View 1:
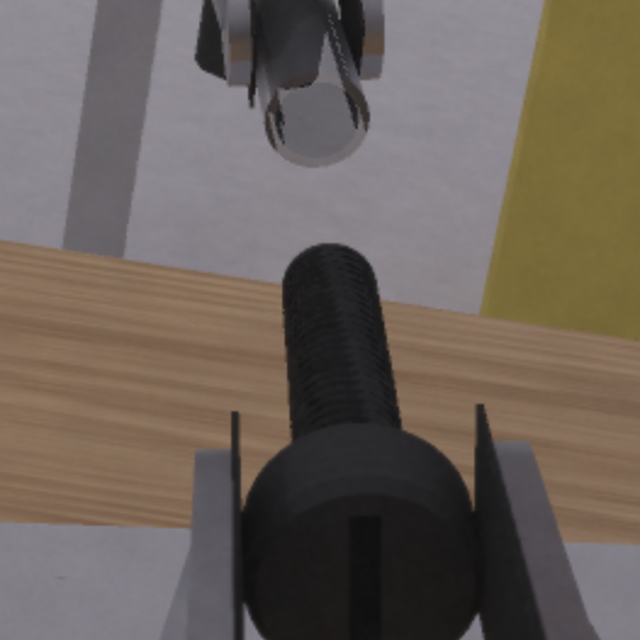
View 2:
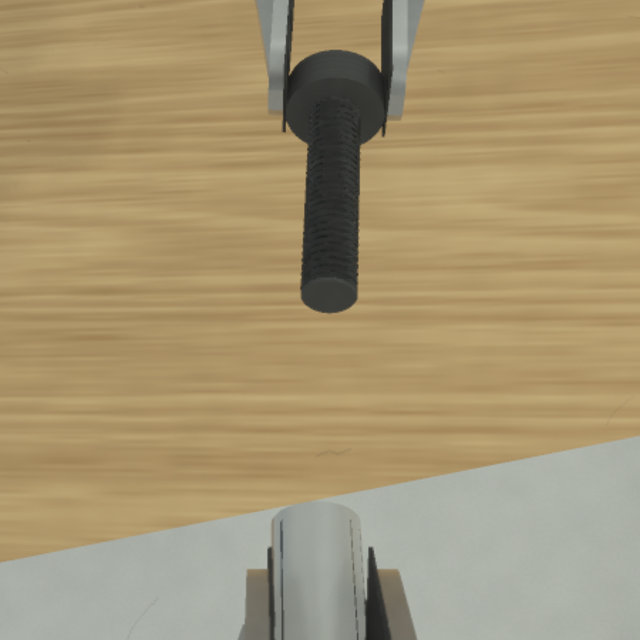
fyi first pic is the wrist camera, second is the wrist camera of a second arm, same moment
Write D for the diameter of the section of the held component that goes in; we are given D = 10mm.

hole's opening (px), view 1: (317, 120)
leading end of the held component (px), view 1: (329, 284)
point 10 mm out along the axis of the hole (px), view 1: (326, 156)
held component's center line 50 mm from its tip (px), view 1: (362, 567)
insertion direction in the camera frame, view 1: [-0.08, -0.40, 0.91]
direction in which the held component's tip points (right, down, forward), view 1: [-0.02, -0.34, 0.94]
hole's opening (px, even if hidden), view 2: (315, 524)
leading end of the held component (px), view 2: (328, 297)
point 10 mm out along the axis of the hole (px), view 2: (313, 466)
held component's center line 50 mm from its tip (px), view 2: (335, 93)
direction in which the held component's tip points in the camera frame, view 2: [-0.06, 0.81, -0.59]
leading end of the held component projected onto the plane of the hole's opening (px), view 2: (341, 518)
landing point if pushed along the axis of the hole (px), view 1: (288, 108)

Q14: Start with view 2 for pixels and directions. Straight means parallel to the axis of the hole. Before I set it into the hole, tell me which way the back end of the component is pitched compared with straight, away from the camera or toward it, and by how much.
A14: Toward the camera by 4°

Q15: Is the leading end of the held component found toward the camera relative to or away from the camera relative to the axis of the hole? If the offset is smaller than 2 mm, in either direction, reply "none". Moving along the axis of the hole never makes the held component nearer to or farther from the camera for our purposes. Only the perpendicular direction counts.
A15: none

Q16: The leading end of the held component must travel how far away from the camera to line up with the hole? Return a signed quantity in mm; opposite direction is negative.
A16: 2

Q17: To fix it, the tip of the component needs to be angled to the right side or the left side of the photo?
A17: It needs to be angled to the right side.

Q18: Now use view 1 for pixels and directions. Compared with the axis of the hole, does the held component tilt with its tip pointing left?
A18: no

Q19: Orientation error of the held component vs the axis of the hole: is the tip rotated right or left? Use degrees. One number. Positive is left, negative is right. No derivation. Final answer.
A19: -3
